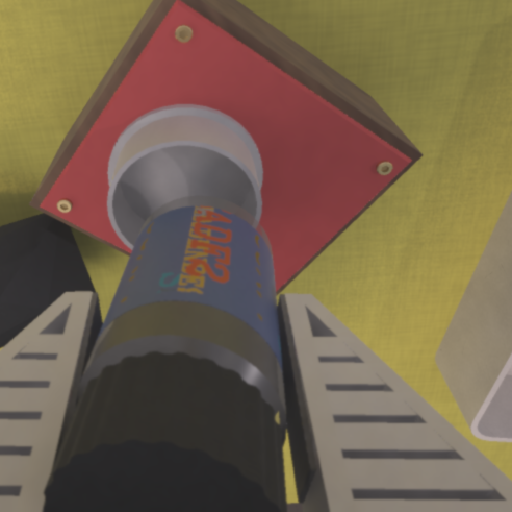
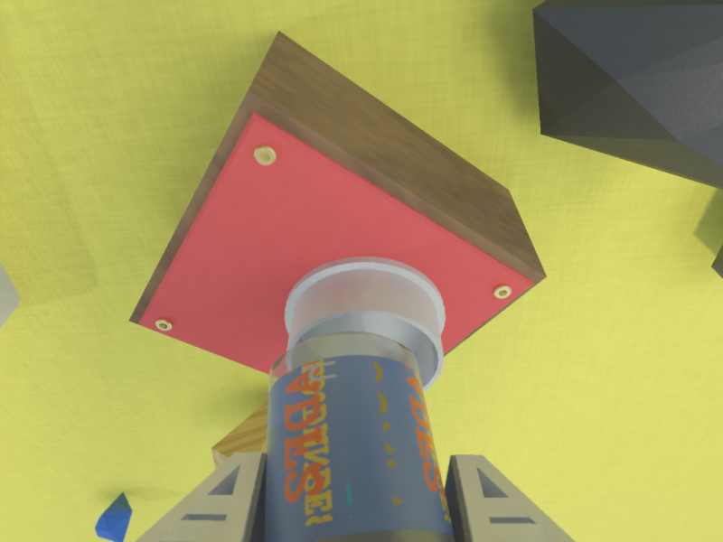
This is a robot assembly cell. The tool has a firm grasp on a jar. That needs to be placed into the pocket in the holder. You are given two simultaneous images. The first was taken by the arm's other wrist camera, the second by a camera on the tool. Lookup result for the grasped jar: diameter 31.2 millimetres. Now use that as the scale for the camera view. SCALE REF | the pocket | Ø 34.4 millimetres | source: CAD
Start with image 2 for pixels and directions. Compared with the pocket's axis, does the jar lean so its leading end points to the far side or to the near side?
Near side
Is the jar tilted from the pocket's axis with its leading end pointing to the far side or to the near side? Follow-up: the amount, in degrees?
7° to the near side
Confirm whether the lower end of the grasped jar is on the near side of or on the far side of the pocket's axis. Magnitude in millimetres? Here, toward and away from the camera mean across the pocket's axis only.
7.3 mm to the near side
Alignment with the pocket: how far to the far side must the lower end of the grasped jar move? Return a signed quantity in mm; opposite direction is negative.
7.3
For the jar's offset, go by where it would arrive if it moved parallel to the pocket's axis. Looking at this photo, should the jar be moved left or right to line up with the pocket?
It should be moved right.
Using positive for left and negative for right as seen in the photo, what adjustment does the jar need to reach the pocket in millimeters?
-4.7 mm
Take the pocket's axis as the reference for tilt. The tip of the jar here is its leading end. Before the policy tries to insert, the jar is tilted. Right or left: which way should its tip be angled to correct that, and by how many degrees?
Right, 7 degrees
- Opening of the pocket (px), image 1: (184, 208)
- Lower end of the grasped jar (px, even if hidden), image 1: (204, 251)
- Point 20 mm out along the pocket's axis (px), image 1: (183, 270)
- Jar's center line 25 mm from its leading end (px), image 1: (191, 333)
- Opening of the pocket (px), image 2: (364, 364)
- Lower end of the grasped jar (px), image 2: (343, 367)
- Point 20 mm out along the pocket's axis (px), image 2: (364, 445)
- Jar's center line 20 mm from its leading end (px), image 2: (352, 462)
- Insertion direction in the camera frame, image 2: [0.01, -0.66, 0.75]
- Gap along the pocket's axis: 6.4 mm
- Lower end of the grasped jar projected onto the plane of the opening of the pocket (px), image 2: (344, 344)
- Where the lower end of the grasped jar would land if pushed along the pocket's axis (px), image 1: (203, 233)
